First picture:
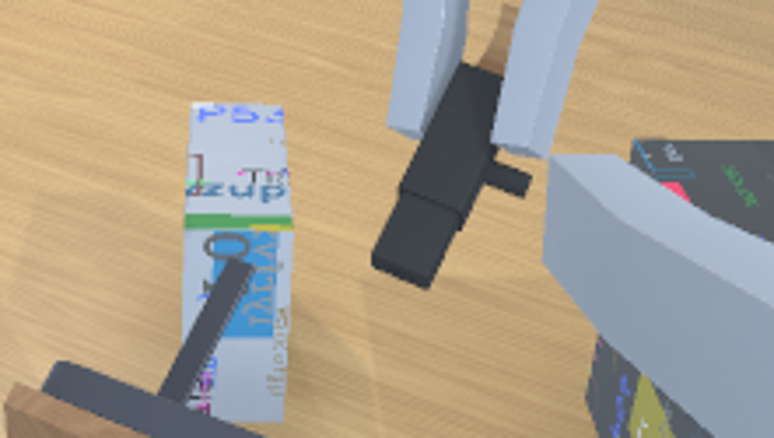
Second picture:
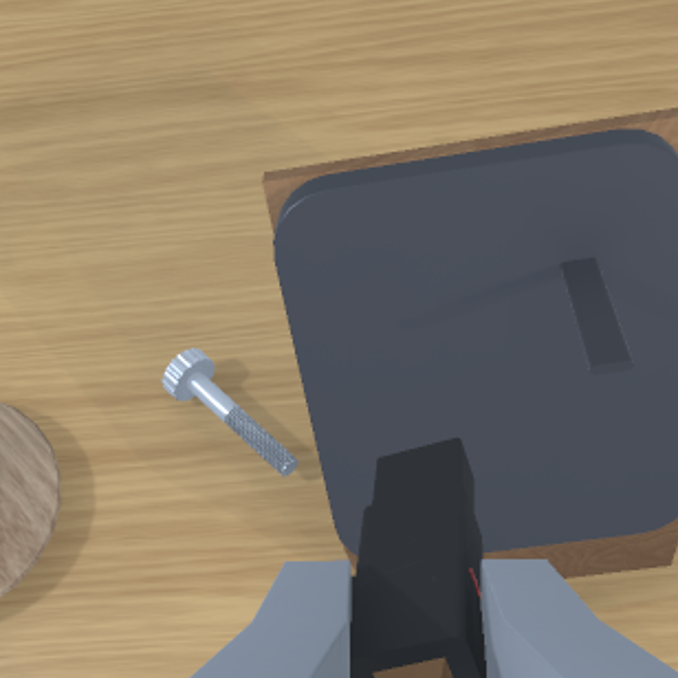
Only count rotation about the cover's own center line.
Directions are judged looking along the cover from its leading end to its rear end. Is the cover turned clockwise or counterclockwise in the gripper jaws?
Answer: clockwise
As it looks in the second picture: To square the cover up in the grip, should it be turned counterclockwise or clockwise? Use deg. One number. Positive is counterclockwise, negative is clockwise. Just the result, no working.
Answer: -18
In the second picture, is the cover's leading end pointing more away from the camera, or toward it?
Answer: away
